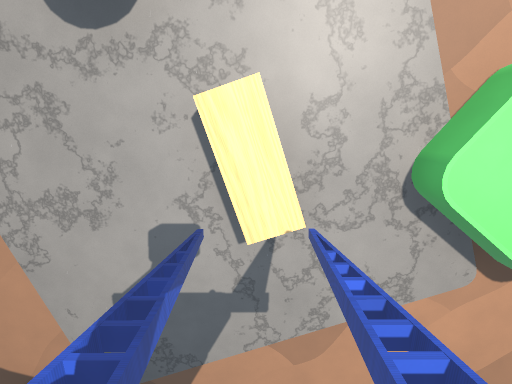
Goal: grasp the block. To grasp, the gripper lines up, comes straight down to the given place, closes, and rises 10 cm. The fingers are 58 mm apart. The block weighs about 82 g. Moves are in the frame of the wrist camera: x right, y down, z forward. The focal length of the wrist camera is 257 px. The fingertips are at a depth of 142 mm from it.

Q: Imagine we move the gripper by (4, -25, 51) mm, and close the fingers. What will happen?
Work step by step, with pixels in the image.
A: Open fingertips: (222, 189) and (299, 189)
Their height above the table: 8 mm
Way in: clear.
The fingers overlap it by 24 mm from their tips.
Width at the pads: 45 mm
Once gripped, the pads press on it about 15° from head-on.
Weight: about 82 g
Center of mass: (253, 162), 22 mm horizontally from the middle of where it's gripped
The pads can hold that.
Answer: It's held firmly, and lifts cleanly.

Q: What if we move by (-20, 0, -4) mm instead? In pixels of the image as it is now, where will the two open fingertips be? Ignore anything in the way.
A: (165, 234) and (273, 234)

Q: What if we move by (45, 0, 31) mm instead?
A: (280, 225) and (366, 225)

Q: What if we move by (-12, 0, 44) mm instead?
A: (199, 223) and (279, 223)
